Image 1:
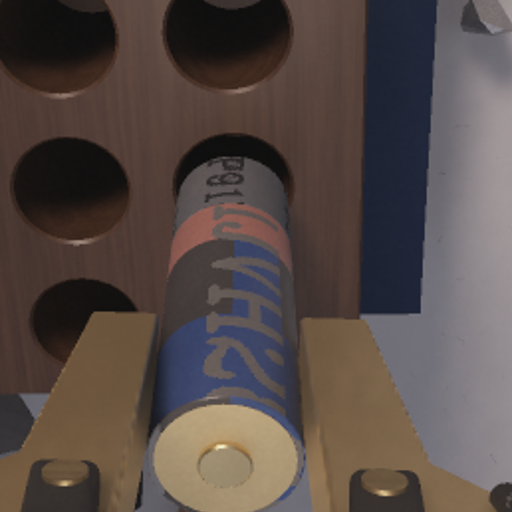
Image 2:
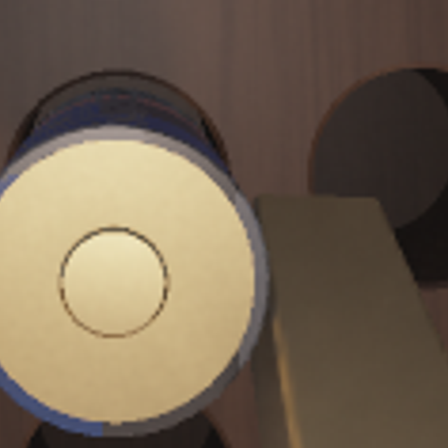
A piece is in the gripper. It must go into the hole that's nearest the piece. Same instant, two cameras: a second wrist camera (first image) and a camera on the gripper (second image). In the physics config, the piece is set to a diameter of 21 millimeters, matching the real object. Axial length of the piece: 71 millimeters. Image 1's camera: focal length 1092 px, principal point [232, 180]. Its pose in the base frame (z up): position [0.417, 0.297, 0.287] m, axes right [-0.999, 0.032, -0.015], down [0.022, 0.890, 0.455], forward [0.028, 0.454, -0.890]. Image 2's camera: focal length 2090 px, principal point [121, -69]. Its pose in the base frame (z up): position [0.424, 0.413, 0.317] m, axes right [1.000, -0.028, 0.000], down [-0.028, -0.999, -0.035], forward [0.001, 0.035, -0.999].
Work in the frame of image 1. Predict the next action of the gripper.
It's lined up and straight, so push it straight in.

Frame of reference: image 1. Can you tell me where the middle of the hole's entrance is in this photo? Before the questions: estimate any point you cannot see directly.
[233, 188]

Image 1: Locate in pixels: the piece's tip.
[232, 205]

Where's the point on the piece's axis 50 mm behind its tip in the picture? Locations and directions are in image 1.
[228, 368]

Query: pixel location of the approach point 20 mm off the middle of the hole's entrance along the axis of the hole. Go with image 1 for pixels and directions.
[231, 240]

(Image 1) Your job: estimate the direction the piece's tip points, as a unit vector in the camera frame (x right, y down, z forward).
[0.01, -0.46, 0.89]

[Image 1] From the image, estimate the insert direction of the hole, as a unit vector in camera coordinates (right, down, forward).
[0.02, -0.46, 0.89]

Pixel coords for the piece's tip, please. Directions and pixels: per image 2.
[117, 192]

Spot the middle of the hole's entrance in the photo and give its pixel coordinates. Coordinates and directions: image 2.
[117, 184]

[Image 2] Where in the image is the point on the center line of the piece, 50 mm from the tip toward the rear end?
[115, 247]

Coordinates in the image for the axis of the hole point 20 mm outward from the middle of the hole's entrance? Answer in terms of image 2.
[116, 202]

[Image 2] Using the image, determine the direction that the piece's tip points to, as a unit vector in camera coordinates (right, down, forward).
[0.00, 0.04, 1.00]

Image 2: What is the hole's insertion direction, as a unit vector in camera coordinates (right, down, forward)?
[0.00, 0.03, 1.00]

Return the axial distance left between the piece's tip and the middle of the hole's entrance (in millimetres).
7 mm

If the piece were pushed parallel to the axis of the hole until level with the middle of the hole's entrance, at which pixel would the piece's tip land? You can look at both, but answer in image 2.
[117, 186]

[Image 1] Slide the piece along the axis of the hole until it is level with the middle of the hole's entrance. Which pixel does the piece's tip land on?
[233, 187]

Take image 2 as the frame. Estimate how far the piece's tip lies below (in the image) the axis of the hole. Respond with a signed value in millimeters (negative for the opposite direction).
0
